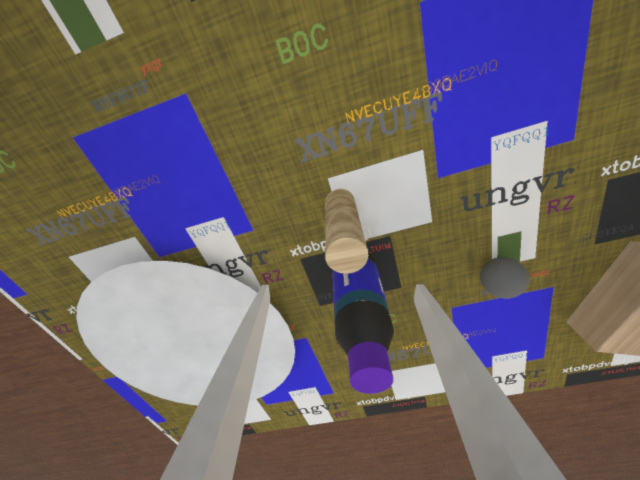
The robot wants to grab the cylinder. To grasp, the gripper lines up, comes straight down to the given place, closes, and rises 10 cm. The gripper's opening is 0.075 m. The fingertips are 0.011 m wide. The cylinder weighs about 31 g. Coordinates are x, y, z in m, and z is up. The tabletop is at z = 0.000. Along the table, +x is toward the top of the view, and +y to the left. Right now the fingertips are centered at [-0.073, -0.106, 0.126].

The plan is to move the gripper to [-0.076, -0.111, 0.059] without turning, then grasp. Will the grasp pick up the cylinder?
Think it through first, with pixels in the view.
Open fingertips: [292, 233] and [394, 233]
Their height above the table: 0.059 m
Way in: clear.
The fingers overlap it by 0.029 m from their tips.
Width at the pads: 0.027 m
Once gripped, the pads press on it head-on.
Weight: about 31 g
Center of mass: [342, 224], 0.001 m horizontally from the middle of where it's gripped
The pads can hold that.
Answer: Yes.
